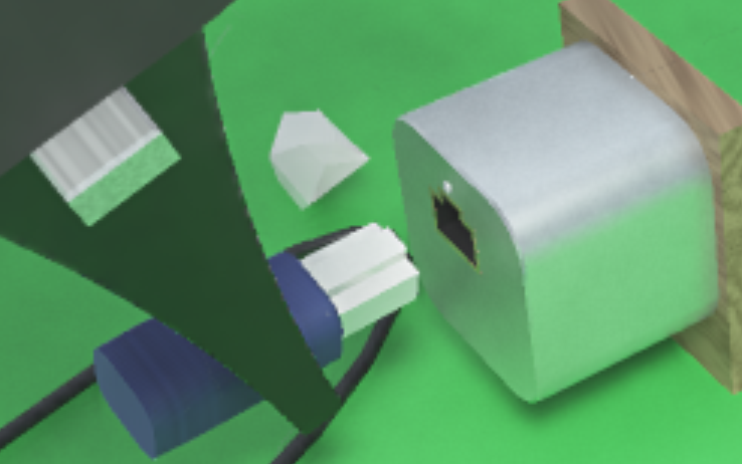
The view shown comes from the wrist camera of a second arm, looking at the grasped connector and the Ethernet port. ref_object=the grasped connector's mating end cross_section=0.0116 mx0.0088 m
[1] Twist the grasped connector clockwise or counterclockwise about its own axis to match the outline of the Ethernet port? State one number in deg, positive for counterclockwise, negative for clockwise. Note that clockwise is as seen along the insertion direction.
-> 16
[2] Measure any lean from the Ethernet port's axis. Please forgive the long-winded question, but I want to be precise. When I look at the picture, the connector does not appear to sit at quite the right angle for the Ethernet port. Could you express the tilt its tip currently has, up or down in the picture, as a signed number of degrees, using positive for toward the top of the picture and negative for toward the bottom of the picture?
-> +4°
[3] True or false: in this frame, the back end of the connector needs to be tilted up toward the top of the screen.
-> True
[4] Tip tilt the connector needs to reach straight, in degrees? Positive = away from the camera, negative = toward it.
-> -5°
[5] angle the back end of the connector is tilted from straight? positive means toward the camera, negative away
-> +5°
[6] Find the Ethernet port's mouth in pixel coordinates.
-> (454, 230)
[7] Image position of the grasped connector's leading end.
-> (396, 259)
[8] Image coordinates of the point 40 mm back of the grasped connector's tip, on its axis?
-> (164, 382)
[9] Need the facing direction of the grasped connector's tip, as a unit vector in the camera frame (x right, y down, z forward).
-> [0.75, -0.42, 0.52]
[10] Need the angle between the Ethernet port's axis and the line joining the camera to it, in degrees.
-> 71 degrees
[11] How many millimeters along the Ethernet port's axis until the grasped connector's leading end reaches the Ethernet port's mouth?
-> 10 mm
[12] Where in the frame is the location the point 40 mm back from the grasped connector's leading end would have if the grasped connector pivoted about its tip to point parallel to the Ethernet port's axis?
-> (152, 369)
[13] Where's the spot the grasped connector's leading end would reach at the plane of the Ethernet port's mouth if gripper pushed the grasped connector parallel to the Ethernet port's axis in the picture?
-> (454, 233)
